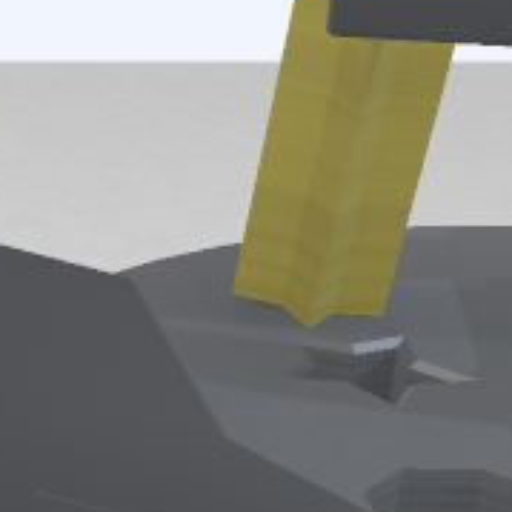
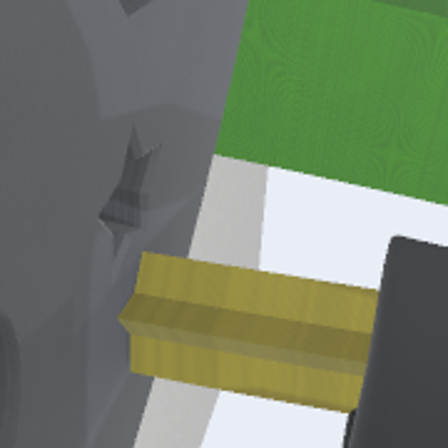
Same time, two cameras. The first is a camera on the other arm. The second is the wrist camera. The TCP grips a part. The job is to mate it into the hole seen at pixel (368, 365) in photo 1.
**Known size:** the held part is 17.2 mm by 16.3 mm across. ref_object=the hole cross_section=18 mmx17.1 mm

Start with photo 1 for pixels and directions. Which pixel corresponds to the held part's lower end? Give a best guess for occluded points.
(306, 294)
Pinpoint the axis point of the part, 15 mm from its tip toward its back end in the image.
(335, 172)
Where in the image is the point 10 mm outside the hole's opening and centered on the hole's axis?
(384, 275)
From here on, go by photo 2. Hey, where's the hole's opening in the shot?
(131, 200)
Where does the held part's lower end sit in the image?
(143, 310)
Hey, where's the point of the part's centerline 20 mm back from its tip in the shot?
(275, 333)
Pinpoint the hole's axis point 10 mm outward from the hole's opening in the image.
(204, 216)
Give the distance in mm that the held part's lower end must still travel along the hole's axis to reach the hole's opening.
1.0 mm
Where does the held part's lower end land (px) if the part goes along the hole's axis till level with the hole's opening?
(137, 308)
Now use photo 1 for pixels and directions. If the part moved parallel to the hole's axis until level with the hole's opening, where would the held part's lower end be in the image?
(304, 302)
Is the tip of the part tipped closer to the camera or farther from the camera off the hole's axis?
farther
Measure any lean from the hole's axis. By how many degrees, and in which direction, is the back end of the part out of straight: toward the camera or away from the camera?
5.0°, toward the camera
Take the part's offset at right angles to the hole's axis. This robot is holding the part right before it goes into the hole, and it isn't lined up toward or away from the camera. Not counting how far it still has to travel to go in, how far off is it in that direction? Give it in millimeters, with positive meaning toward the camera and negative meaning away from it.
-17.5 mm
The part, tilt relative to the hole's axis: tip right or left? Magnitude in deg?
4.6° left
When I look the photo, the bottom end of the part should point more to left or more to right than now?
right
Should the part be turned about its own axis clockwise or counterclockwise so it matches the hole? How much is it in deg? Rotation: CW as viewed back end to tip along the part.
10.9° counterclockwise
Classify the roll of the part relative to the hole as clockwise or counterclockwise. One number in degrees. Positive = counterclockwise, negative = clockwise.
-10.9
